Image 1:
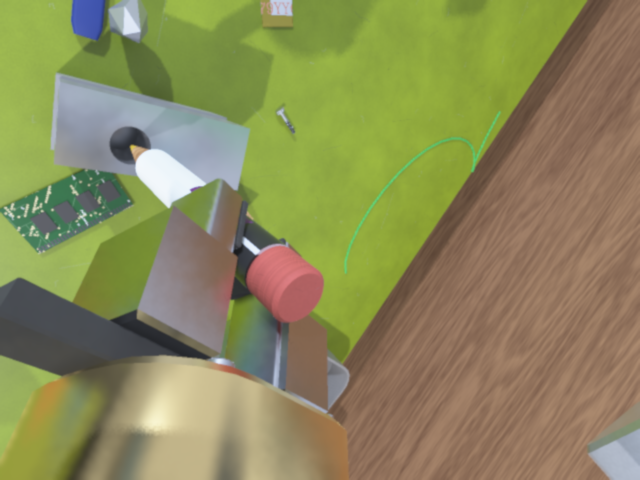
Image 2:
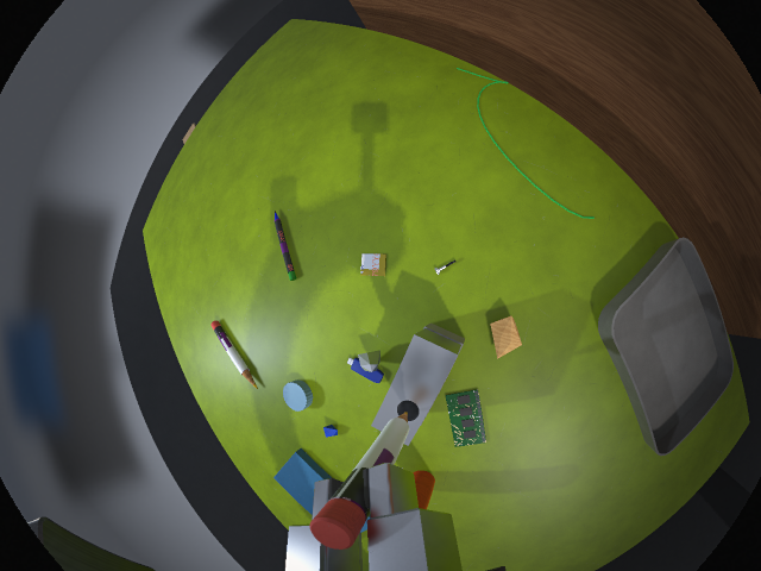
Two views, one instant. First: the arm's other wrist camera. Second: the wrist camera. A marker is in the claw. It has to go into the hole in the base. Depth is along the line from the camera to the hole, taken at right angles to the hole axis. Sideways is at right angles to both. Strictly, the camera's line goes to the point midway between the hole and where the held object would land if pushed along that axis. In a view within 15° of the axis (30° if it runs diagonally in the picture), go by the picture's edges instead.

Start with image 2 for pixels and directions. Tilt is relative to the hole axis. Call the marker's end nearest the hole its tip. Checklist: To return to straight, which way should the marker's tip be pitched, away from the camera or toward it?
The tip should be pitched 8° toward the camera.
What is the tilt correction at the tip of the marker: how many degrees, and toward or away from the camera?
8° toward the camera
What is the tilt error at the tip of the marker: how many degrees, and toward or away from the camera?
8° away from the camera
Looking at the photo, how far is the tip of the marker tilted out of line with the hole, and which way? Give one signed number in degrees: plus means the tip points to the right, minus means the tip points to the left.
-2°
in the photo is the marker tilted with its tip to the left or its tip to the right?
left
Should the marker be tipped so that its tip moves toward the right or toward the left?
Its tip should move toward the right.
